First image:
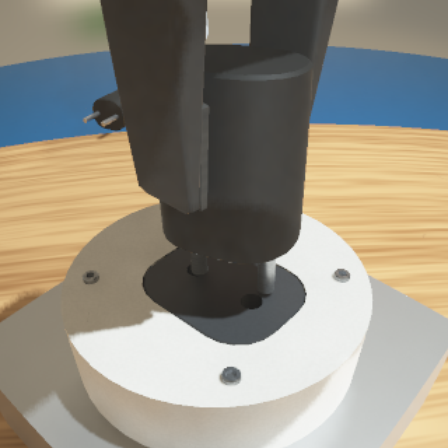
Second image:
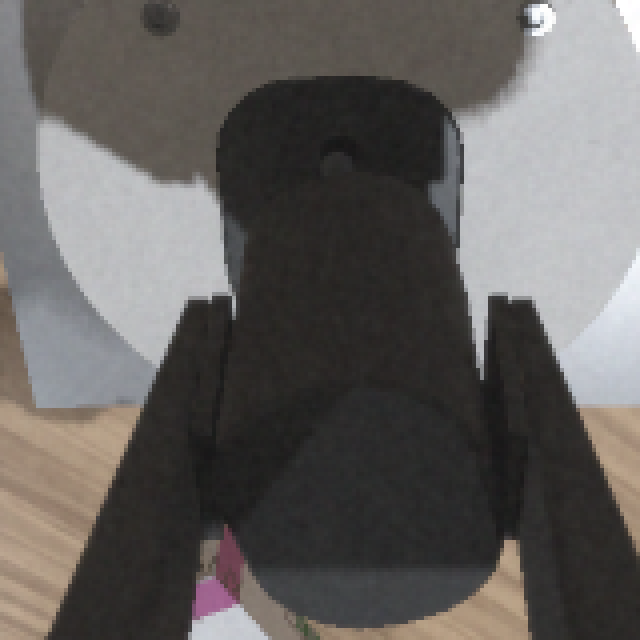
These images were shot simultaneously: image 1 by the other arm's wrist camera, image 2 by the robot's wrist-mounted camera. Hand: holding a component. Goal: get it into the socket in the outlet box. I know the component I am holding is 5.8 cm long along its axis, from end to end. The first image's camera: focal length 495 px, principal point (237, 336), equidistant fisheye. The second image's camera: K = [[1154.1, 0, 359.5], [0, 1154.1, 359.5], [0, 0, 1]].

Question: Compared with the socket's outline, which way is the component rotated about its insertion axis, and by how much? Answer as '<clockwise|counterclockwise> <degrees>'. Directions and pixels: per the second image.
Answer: counterclockwise 17

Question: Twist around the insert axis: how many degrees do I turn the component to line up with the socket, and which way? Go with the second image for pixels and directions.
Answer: 17°, clockwise

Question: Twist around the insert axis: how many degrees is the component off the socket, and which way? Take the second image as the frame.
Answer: 17°, counterclockwise

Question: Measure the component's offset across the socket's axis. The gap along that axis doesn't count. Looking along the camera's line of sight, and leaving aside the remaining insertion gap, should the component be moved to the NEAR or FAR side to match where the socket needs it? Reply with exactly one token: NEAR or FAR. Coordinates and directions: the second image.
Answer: NEAR

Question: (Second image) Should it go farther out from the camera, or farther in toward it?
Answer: Farther in toward the camera, 0.9 mm.

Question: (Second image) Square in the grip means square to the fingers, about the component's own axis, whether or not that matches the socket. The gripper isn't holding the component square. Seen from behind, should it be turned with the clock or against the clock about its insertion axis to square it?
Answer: It should be turned with the clock.

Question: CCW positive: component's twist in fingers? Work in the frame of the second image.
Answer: +17°

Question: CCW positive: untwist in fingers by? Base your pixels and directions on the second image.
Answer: -17°

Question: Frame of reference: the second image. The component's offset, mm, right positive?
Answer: 2.3 mm

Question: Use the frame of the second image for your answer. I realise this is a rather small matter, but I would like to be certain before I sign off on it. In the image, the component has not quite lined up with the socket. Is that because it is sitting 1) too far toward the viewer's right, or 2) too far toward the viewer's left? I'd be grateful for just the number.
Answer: 1

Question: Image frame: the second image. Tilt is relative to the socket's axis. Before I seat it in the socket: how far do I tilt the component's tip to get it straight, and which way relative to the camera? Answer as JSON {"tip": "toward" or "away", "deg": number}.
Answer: {"tip": "toward", "deg": 2}

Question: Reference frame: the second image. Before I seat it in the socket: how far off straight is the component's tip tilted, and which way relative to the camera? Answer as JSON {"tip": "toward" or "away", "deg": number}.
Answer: {"tip": "away", "deg": 2}

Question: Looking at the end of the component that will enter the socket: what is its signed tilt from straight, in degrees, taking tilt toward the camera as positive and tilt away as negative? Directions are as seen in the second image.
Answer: -2°
